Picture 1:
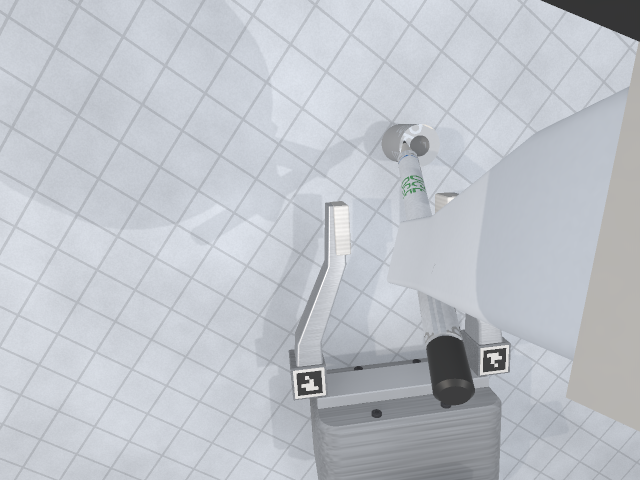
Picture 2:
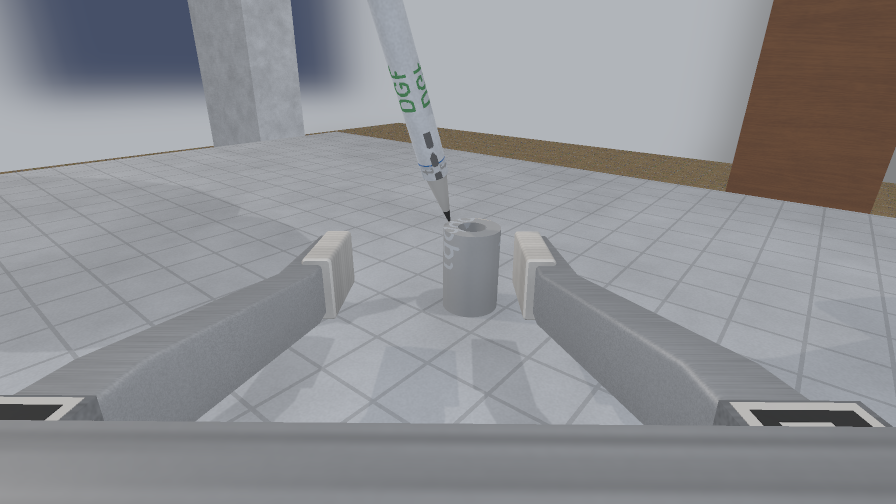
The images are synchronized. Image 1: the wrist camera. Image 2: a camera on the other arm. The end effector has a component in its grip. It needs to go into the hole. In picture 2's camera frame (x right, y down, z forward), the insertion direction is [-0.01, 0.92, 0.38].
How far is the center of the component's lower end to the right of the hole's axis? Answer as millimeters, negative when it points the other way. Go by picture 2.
-7.7

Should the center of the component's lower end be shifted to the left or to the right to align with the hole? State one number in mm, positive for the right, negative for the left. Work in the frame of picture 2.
7.7

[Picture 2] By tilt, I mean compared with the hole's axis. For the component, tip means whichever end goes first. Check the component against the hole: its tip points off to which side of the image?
Right

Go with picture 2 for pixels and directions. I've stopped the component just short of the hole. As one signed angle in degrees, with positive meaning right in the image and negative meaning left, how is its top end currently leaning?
-13°

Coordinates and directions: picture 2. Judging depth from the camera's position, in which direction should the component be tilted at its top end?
Away from the camera's position

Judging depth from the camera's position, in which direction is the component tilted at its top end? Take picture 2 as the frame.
Toward the camera's position
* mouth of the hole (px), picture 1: (419,145)
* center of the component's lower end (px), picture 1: (404,141)
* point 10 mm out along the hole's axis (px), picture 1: (428,147)
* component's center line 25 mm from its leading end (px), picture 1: (409,165)
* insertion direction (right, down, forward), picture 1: [-0.14, -0.26, 0.96]
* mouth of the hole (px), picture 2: (472,227)
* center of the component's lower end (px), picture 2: (449,220)
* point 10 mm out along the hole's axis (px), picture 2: (473,198)
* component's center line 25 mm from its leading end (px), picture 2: (430,157)
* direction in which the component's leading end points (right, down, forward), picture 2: [0.23, 0.72, 0.65]
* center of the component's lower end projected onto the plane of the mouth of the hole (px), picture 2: (449,224)
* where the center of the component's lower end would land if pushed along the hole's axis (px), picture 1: (403,141)
